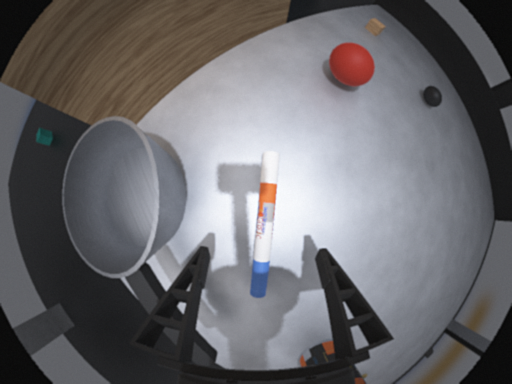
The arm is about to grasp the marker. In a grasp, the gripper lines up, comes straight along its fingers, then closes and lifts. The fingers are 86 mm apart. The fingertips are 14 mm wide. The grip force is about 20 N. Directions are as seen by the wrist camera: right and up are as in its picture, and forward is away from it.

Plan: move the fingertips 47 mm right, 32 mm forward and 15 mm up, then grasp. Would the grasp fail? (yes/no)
yes

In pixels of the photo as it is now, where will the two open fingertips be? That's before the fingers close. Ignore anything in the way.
(267, 226) and (348, 225)

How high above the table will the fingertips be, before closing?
6 mm
